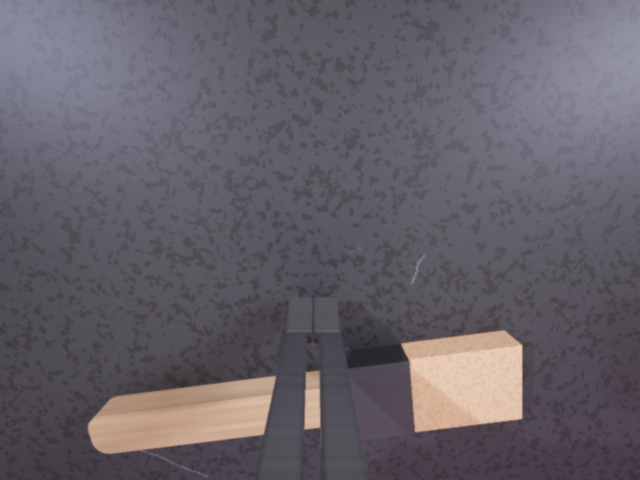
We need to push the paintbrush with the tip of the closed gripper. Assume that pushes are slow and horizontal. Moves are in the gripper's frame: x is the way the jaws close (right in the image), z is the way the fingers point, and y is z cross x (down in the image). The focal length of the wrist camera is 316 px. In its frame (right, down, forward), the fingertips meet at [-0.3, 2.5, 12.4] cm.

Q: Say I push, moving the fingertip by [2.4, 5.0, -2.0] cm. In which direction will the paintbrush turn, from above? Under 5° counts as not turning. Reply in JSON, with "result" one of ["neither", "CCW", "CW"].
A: {"result": "CW"}
